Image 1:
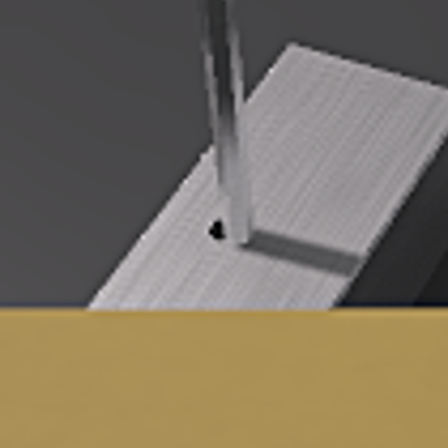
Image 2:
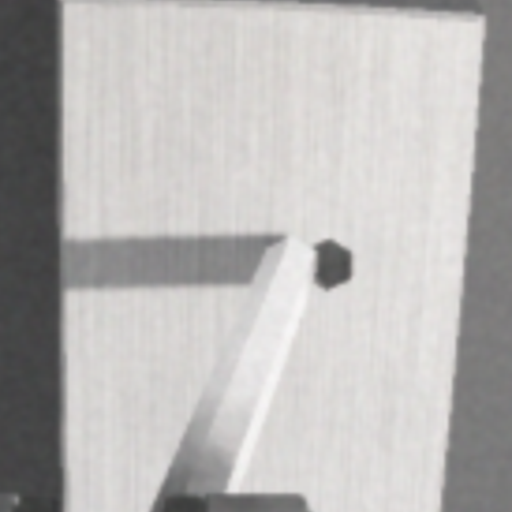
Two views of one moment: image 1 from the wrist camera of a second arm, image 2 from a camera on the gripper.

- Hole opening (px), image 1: (223, 229)
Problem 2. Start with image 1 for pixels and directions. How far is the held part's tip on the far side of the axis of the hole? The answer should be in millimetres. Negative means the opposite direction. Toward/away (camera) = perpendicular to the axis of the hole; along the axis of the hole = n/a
-2.6
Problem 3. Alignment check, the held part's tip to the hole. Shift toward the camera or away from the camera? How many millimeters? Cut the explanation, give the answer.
Away, 2.6 mm
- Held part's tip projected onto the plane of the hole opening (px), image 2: (291, 259)
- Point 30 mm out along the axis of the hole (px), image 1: (189, 107)
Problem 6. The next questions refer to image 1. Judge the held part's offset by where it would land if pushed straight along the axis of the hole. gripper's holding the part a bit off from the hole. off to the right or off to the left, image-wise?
to the right
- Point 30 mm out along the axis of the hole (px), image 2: (326, 383)
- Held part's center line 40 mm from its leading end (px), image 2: (219, 441)
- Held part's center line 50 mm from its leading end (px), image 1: (218, 21)
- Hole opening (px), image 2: (327, 264)
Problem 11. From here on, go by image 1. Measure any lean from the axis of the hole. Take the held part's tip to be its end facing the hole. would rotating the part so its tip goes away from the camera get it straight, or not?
no
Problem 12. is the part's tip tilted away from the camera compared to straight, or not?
yes
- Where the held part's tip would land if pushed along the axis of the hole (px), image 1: (240, 236)
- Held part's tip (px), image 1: (239, 235)
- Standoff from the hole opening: 0.4 mm
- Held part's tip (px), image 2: (291, 261)
